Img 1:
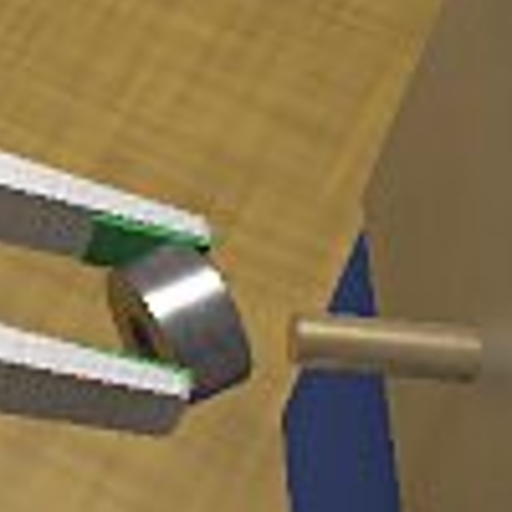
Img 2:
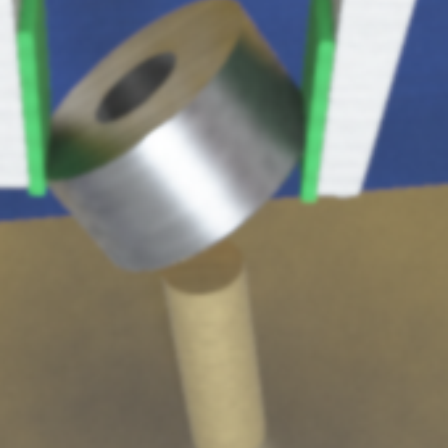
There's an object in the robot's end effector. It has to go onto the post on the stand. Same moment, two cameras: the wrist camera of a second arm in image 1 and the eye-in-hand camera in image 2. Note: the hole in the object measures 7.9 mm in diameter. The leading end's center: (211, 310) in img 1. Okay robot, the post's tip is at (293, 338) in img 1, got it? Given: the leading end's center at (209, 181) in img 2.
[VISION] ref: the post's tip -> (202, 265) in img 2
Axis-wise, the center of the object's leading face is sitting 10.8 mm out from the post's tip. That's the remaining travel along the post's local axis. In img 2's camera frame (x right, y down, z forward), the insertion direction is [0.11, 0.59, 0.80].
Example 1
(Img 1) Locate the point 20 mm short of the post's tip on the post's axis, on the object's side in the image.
(137, 323)
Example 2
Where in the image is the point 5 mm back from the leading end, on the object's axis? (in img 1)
(177, 325)
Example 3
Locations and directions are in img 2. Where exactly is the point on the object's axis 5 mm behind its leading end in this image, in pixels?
(172, 135)
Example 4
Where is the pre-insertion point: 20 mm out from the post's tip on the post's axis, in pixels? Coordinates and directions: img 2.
(172, 73)
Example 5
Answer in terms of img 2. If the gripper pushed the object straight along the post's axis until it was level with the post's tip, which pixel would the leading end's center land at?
(223, 279)
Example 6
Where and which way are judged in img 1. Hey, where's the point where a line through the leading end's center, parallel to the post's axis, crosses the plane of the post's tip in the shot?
(295, 318)
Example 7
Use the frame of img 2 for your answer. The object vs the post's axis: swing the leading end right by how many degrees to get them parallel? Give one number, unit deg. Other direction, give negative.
-27
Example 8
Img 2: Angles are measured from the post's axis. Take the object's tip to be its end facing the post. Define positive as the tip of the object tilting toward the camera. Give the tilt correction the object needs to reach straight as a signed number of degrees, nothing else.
-14
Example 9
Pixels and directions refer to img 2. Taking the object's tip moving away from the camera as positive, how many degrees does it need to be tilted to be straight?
14°
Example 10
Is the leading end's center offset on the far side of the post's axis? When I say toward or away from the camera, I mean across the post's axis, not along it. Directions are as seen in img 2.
no
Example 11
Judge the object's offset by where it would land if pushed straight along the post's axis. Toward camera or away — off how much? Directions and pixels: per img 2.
2.1 mm toward the camera.
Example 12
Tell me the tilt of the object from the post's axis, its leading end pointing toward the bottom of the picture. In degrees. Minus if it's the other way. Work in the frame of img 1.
-29
